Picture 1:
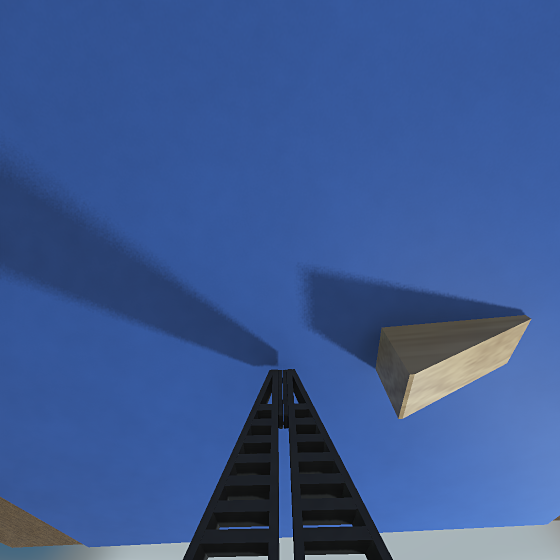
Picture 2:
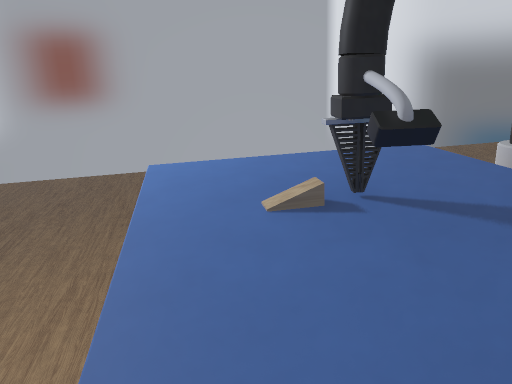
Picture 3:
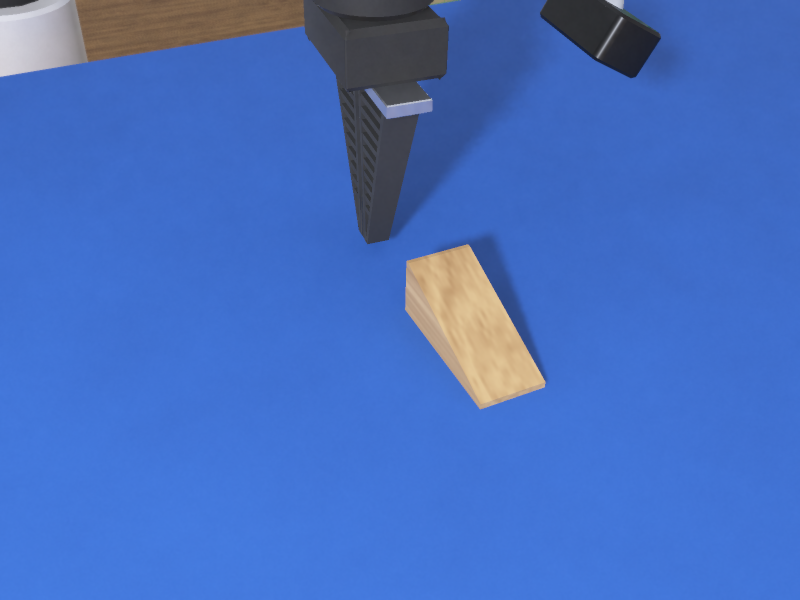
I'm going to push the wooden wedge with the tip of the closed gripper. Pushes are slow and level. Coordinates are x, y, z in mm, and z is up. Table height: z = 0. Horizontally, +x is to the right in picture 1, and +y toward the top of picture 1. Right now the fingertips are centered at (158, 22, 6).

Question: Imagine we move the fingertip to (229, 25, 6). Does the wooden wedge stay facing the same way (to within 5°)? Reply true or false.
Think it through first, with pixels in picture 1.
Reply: The push goes from (282, 376) to (413, 371).
In picture 1, it goes mostly right.
The center of mass is at (437, 359). Projected to the push's height, it's at (433, 354).
The push's line passes below the center of mass.
Pushing right, below the center of mass, turns it counterclockwise.
Answer: false
